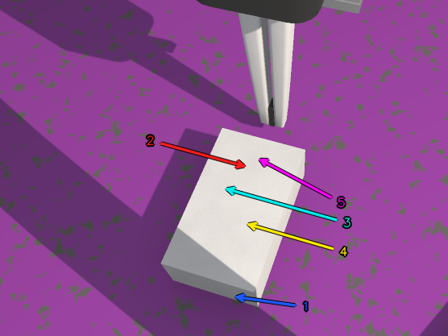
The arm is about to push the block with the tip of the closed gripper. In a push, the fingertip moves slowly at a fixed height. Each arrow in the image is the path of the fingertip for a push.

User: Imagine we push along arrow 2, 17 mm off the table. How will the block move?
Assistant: It slides, and turns clockwise by about 20° (seen from above).
